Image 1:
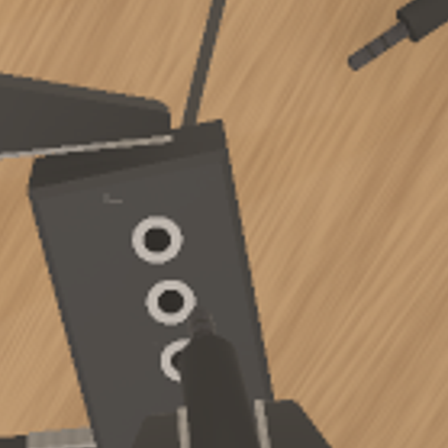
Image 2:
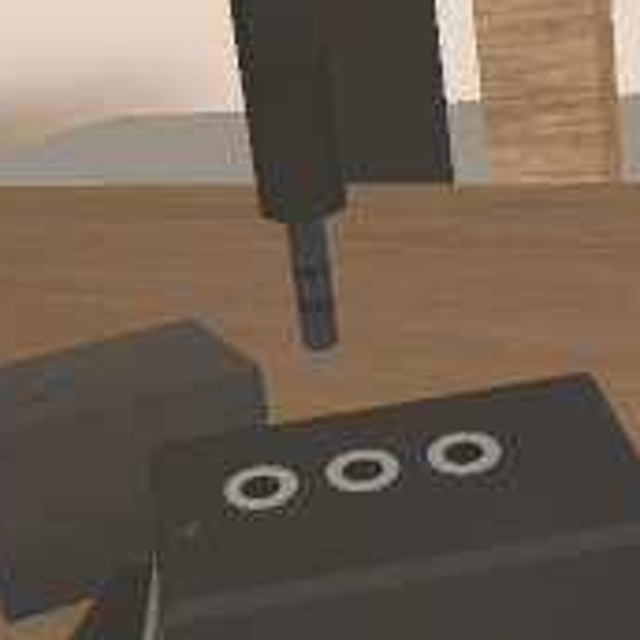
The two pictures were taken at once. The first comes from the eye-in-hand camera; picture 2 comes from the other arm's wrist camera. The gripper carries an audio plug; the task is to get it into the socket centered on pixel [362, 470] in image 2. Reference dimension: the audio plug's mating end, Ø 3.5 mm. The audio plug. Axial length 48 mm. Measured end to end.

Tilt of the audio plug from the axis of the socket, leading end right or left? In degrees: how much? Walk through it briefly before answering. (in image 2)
Leading end at (320, 345)
20 mm back along its center line: (294, 141)
If it were straight, that would be at (295, 144)
The difference has a component of 0.4 px left
At about 11.45 px/mm, that's 0.4 / 11.45 = 0.0 mm
Its tail end leans asin(0.0 / 20) = 0° that way
=> 0°
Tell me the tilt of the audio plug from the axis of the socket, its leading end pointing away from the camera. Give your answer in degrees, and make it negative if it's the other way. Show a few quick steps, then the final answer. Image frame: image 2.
If it were straight, the audio plug would be seen about 61° from end-on
It's seen about 64° from end-on
Its tail end leans 64 - 61 = 3° away from the camera, so its leading end points toward the camera
=> -3
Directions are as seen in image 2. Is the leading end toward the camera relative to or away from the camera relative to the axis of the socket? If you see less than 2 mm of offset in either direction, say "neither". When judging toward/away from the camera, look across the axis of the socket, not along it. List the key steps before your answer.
Image 2: leading end at (320, 345), socket at (362, 470)
Image 1: leading end at (199, 317), socket at (170, 302)
Let g be the gap along the axis, d the offset away from image 2's camera, and s the offset to the right in image 2
s ≈ -2.6 mm
In image 2 it looks 12.2 mm out along the axis: 0.83 g + 0.56 d + 0.01 s = 12.2
In image 1 it looks 3.9 mm across the axis (right is positive): 1.0 d + 0.07 s = 3.9
Solving: g = 12.0 mm, d = 4.1 mm
=> Away
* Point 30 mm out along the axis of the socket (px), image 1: (175, 398)
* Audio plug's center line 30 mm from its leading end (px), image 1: (220, 423)
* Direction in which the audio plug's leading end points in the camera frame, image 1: [-0.04, -0.49, 0.87]
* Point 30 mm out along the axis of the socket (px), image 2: (329, 181)
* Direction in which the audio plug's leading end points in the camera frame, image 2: [0.12, 0.83, 0.55]
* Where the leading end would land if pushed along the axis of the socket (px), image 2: (334, 450)
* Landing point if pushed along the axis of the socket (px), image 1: (196, 283)
